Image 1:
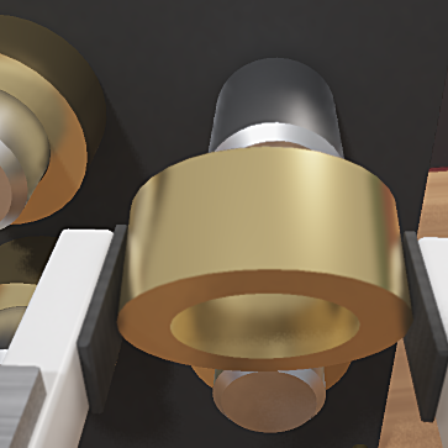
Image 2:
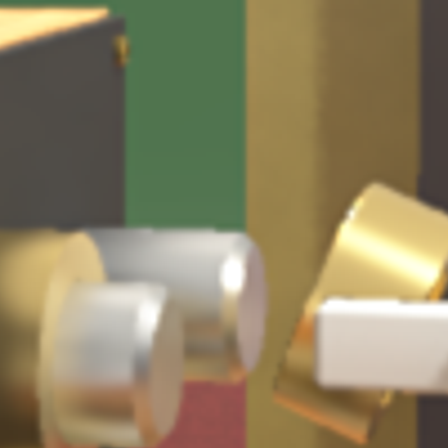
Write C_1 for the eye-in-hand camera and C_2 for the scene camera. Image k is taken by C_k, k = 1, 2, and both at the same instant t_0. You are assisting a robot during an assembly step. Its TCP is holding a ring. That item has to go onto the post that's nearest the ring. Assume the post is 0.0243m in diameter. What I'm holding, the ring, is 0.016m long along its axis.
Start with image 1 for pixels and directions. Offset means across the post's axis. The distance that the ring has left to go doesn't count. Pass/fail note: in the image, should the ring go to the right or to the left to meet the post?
To the right

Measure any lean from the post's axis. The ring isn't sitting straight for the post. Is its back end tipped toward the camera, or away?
Away

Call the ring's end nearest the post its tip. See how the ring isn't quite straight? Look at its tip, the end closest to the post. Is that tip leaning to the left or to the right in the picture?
Left

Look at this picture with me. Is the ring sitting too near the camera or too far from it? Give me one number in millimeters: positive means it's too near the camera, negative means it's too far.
+3.5 mm
